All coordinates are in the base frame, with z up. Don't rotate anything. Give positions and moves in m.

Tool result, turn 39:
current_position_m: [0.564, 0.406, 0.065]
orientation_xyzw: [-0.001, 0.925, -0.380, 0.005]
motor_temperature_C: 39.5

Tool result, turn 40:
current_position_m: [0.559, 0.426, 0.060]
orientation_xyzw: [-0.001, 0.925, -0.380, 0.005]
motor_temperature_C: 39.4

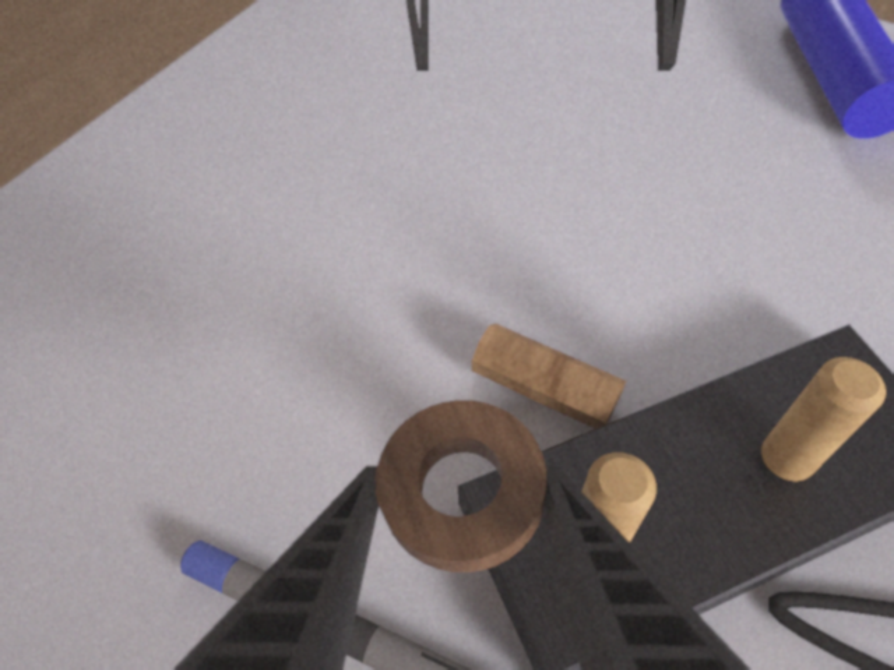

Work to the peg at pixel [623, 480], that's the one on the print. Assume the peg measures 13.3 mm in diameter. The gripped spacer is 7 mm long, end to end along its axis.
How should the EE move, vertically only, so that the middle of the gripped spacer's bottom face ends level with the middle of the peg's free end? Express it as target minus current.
[0.000, 0.000, -0.008]
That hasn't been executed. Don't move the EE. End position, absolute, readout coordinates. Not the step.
[0.559, 0.426, 0.060]
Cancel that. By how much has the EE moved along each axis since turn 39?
[-0.005, 0.020, -0.005]
